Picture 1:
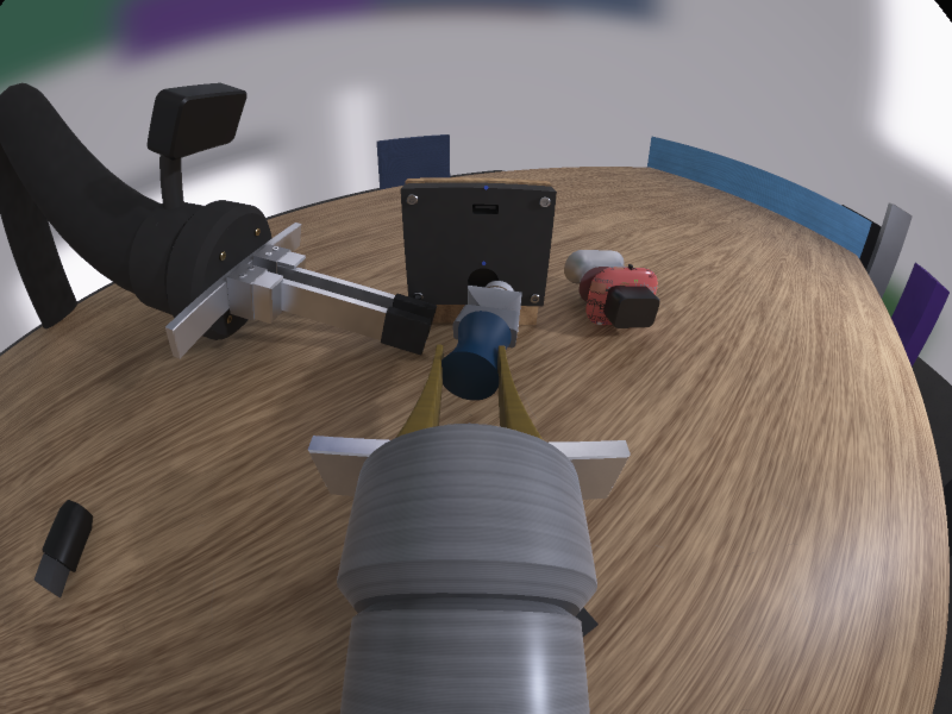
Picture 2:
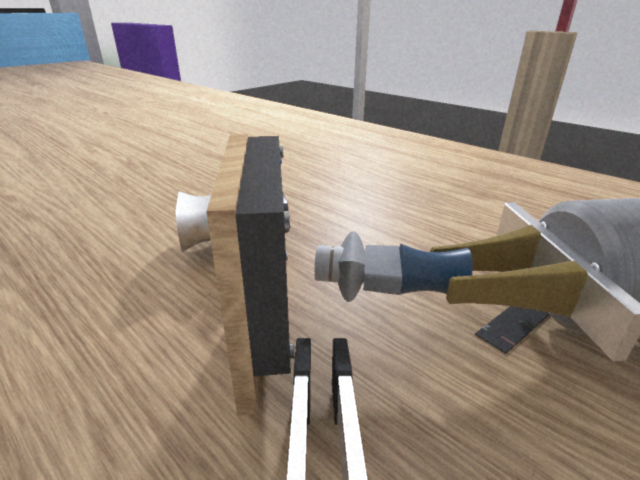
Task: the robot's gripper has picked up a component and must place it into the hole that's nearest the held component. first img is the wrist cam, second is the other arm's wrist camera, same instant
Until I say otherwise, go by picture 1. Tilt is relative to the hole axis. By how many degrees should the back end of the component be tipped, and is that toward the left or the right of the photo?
13°, toward the right.
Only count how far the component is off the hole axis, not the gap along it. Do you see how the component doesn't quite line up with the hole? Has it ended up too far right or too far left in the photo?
It's ended up too far right.
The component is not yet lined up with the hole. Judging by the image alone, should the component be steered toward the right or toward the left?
Toward the left
